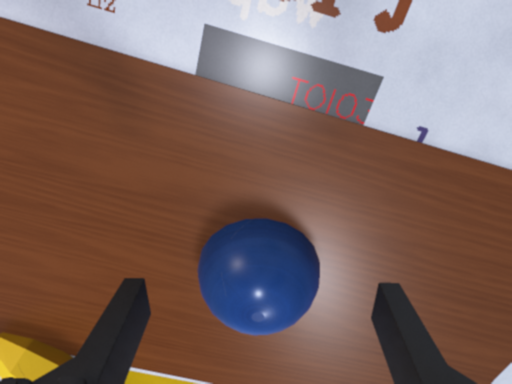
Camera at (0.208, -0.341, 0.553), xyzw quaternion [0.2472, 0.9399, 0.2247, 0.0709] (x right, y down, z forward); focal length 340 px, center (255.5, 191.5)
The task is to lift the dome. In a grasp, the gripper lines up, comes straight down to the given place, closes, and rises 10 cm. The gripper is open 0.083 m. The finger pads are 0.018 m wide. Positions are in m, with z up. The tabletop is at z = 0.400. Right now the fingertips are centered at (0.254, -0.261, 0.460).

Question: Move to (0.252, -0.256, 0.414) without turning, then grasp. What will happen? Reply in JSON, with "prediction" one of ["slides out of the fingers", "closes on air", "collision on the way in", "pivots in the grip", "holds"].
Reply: {"prediction": "slides out of the fingers"}

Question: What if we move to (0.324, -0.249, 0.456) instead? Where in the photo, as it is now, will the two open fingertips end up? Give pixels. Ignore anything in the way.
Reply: (44, 362) and (231, 366)

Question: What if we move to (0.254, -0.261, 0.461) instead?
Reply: (147, 297) and (374, 301)

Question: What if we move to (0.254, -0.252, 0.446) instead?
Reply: (172, 286) and (372, 290)
